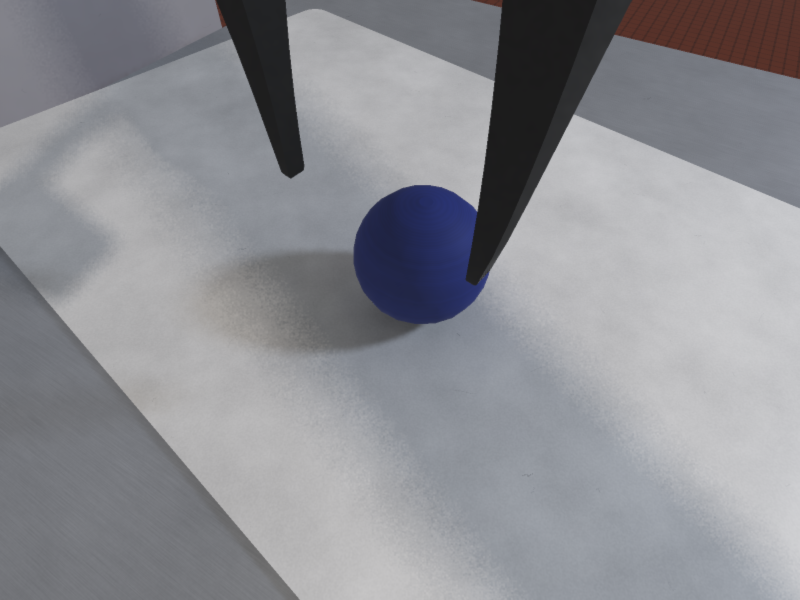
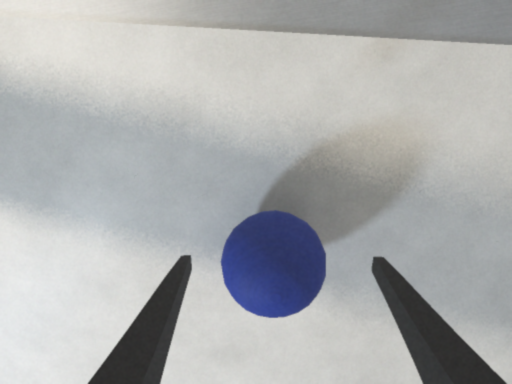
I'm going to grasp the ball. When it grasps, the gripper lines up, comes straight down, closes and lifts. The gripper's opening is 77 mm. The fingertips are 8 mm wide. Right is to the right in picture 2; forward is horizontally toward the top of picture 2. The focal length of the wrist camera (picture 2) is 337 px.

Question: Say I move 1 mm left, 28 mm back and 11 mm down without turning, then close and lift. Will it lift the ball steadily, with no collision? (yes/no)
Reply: no
